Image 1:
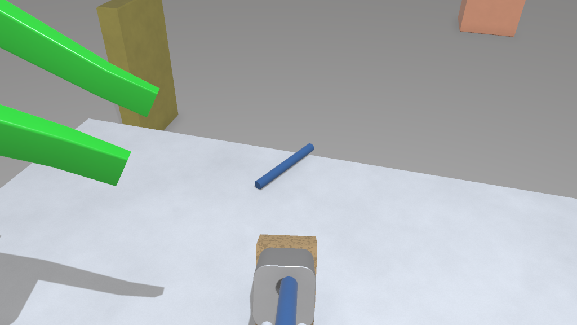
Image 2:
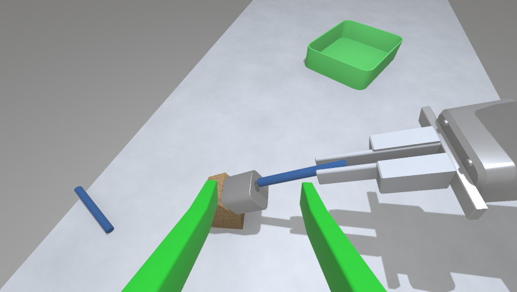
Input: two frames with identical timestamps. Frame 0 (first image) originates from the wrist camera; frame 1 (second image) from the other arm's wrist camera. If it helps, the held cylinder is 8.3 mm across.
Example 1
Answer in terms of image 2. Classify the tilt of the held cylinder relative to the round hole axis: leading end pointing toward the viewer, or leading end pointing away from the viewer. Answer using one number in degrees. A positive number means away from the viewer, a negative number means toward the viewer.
-1

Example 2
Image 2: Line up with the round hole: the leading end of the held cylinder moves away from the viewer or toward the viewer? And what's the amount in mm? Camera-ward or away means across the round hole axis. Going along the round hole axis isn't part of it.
Away, 2.0 mm

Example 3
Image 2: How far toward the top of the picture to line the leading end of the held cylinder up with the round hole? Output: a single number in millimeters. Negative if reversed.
-3.0

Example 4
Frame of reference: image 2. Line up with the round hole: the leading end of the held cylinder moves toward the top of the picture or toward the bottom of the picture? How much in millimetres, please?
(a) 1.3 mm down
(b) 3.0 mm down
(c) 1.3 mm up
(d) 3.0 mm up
b
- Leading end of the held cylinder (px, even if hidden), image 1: (289, 284)
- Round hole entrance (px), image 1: (286, 288)
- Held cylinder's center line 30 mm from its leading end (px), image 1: (286, 312)
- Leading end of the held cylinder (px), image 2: (259, 182)
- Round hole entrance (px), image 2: (257, 186)
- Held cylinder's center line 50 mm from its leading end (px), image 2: (312, 171)
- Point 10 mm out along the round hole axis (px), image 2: (266, 184)
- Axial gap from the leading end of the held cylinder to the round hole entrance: 3.6 mm
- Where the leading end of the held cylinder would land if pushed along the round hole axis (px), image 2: (255, 183)
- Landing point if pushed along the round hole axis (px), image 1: (289, 281)
